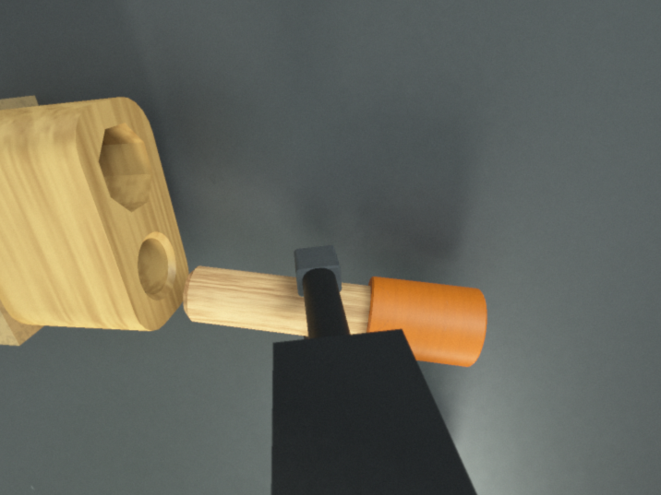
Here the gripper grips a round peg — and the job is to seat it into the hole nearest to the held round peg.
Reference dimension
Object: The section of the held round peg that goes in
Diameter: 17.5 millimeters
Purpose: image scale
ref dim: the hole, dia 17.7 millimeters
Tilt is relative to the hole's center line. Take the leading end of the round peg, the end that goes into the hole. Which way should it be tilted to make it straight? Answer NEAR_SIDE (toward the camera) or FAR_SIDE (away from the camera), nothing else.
FAR_SIDE
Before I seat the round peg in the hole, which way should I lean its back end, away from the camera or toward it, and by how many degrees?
Toward the camera, by 10 degrees.
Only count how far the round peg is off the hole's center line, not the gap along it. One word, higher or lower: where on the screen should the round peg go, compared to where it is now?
higher
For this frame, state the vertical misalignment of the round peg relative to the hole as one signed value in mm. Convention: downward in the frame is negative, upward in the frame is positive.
-8.2 mm
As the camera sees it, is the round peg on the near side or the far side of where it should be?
the far side
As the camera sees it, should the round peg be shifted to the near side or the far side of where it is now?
the near side
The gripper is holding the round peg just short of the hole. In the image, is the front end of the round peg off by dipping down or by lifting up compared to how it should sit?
up
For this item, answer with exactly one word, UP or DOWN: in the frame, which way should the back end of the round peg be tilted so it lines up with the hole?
UP
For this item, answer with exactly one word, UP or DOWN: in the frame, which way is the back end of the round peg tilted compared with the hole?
DOWN
